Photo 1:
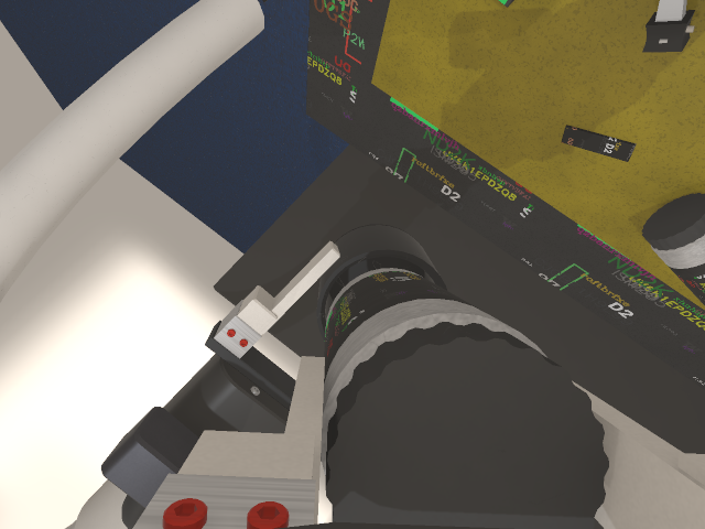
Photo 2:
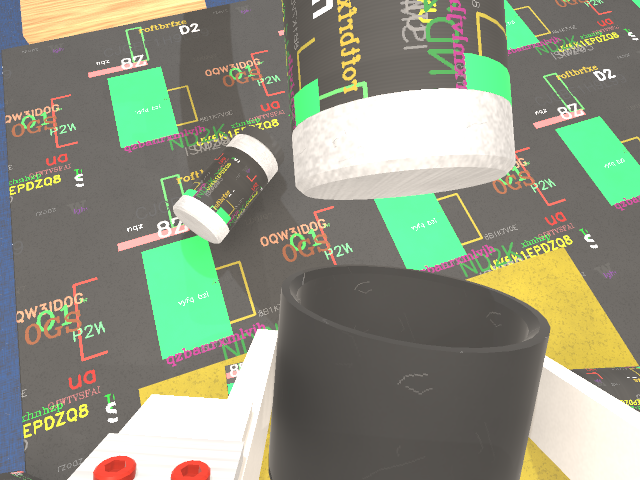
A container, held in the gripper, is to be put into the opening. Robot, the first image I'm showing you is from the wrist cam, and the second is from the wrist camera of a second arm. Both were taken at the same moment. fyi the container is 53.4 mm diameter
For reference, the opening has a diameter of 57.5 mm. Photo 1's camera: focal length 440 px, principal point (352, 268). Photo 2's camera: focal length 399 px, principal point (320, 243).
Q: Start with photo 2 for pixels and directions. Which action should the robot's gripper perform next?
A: Tilt the container's back end 11° right and 8° closer to the camera, pivoting on its leading end. Move the container 0.5 cm right and 0.2 cm closer to the camera. Then guide it straight in.
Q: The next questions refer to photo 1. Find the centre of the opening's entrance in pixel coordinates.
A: (383, 314)
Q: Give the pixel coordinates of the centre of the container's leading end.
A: (388, 330)
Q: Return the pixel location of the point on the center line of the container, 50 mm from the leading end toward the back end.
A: (409, 368)
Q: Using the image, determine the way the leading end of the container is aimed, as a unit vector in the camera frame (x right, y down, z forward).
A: [-0.05, -0.10, 0.99]
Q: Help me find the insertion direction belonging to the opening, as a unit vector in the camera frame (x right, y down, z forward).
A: [-0.03, -0.34, 0.94]
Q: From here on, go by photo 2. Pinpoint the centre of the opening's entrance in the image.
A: (407, 295)
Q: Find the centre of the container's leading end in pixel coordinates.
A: (400, 187)
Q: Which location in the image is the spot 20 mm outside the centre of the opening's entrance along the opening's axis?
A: (417, 219)
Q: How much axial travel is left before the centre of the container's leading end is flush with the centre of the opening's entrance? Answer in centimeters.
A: 2.8 cm
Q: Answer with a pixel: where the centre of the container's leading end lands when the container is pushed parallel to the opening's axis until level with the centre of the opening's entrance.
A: (387, 290)
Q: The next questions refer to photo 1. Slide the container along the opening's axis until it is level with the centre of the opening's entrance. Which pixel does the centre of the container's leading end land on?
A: (382, 303)
